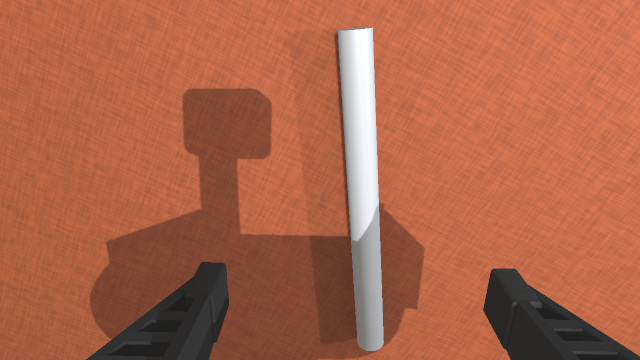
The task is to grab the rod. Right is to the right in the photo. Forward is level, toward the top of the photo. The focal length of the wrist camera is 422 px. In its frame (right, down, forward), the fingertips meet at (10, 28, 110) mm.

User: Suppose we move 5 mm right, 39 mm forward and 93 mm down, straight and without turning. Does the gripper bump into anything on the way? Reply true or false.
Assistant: false

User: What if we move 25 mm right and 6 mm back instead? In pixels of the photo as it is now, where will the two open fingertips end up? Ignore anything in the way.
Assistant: (324, 304) and (578, 309)
